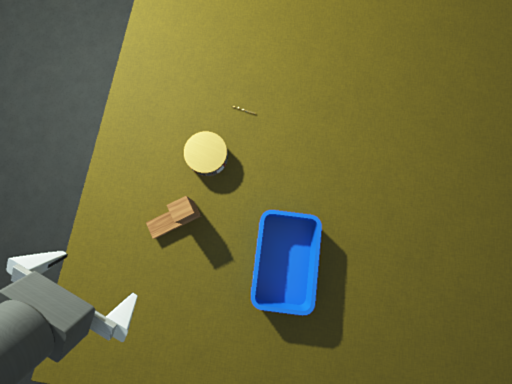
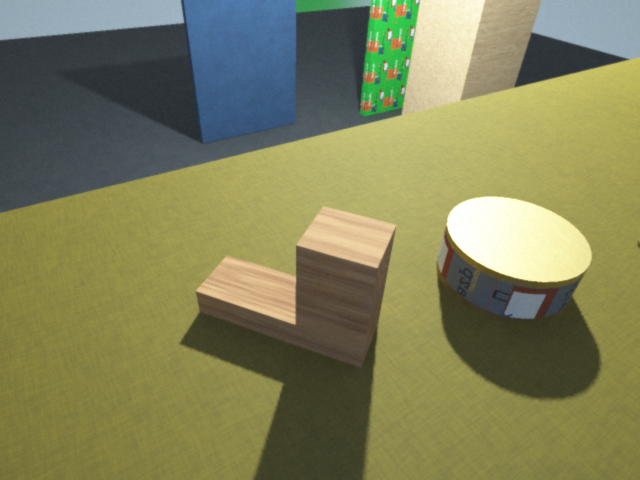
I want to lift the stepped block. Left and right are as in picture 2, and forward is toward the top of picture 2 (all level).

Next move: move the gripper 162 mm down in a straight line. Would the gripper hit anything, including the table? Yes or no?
No
